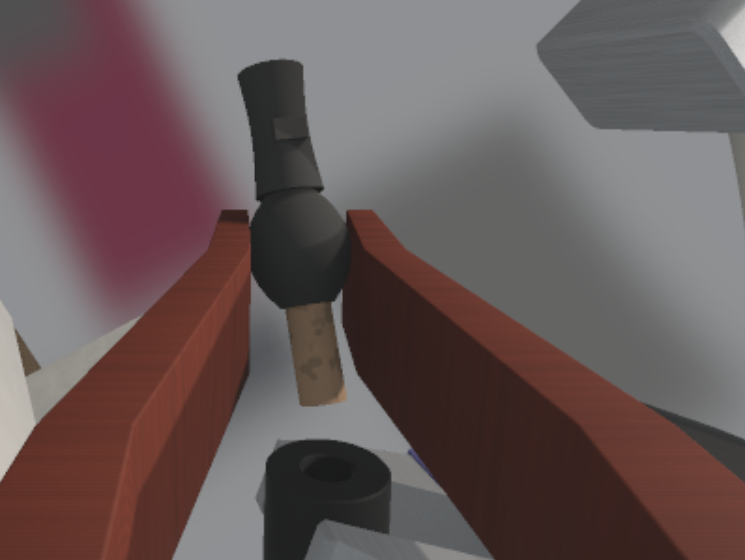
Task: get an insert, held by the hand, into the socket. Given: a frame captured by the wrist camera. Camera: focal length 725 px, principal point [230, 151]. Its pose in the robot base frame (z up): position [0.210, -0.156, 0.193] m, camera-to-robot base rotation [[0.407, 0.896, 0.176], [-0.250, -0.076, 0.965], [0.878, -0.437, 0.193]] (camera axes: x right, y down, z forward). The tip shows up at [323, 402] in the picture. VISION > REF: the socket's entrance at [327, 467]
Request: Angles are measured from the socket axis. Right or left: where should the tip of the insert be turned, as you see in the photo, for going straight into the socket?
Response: left

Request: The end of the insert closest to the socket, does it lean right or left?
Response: It leans right.

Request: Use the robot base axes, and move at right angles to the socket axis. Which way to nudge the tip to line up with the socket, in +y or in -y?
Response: +y

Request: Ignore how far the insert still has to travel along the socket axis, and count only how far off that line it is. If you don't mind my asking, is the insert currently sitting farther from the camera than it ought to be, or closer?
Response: closer

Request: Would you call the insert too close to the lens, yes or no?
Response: Yes

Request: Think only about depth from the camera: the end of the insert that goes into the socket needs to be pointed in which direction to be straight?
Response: Away from the camera

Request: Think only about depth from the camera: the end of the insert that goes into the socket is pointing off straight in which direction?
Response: Toward the camera

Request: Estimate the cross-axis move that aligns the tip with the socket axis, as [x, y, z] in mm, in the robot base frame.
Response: [1.2, 3.7, 2.5]

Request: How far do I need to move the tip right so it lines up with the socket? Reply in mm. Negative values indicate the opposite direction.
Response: 1.2

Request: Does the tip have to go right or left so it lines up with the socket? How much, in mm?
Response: Right, 1.2 mm

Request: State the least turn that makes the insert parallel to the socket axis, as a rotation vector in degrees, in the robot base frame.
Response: [9, 4, 18]

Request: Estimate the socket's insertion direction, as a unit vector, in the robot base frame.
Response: [0.90, 0.00, -0.44]
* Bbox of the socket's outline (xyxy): [301, 454, 354, 480]
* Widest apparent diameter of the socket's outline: 53 px
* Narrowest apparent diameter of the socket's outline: 26 px
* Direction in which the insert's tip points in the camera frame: [0.14, 0.96, -0.25]
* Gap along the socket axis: 13.6 mm
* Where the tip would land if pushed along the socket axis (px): [320, 479]
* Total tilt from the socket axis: 21°
